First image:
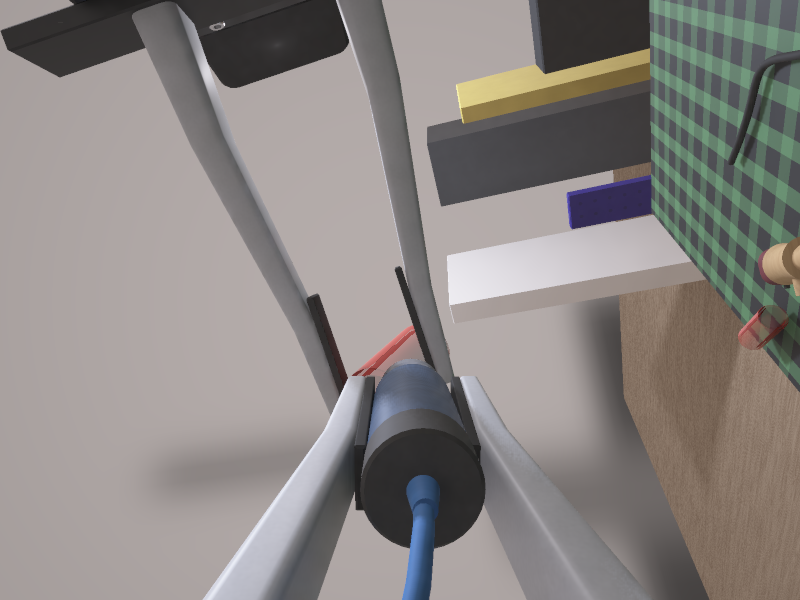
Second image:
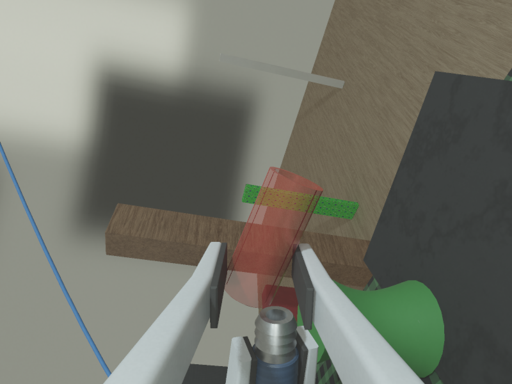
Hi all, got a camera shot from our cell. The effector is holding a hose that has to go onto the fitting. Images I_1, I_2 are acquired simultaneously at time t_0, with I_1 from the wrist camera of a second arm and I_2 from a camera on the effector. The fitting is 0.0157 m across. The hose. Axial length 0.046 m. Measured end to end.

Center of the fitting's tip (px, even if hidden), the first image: (410, 386)
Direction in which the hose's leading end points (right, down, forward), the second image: [-0.37, 0.90, 0.22]
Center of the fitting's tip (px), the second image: (276, 314)
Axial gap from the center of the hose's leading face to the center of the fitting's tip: 7.5 mm

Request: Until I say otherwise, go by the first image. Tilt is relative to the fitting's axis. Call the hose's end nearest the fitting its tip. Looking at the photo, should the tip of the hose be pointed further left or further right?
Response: It should be pointed further right.

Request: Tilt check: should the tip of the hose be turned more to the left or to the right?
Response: right
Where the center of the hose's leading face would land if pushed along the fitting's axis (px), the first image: (374, 410)
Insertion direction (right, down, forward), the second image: [-0.02, 0.98, 0.20]

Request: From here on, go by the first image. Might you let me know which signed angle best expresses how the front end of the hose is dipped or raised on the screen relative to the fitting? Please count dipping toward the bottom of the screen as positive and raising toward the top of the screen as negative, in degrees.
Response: +8.3°
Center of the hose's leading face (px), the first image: (375, 402)
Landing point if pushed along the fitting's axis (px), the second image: (246, 309)

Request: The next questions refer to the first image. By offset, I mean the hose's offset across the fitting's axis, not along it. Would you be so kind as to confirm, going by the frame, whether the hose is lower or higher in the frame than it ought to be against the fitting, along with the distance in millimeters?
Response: Lower, 6.4 mm

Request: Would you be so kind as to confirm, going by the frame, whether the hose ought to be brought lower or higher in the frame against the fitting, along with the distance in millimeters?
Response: Higher, 6.4 mm
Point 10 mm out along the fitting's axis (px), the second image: (277, 289)
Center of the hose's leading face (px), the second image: (246, 291)
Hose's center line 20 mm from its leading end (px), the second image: (267, 244)
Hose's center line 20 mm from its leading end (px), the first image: (398, 377)
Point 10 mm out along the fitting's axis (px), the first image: (409, 377)

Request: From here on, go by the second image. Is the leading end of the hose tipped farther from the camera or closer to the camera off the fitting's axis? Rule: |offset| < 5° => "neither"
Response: neither

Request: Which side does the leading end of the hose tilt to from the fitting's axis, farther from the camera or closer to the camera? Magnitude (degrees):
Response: 1.3° farther

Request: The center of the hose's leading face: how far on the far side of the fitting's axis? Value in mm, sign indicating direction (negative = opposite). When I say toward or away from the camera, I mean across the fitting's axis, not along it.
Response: 2.7

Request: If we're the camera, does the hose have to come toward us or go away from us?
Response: toward us
